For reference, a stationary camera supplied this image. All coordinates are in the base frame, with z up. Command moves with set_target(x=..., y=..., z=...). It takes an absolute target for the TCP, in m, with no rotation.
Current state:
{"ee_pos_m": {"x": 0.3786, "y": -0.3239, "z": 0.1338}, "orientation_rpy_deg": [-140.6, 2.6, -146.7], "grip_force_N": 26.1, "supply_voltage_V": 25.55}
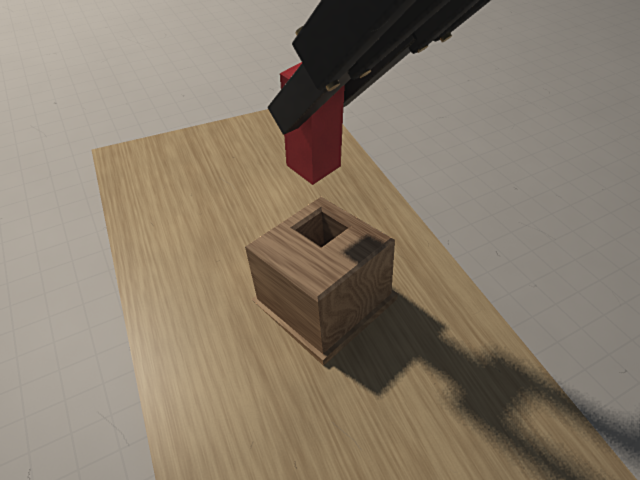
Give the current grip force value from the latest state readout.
26.1 N
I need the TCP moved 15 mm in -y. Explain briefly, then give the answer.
Now at {"x": 0.3786, "y": -0.3239, "z": 0.1338}
Move by {"x": 0.0000, "y": -0.0150, "z": 0.0000}
x: 0.3786 + 0.0000 = 0.3786
y: -0.3239 - 0.0150 = -0.3389
z: 0.1338 + 0.0000 = 0.1338
Final answer: set_target(x=0.3786, y=-0.3389, z=0.1338)
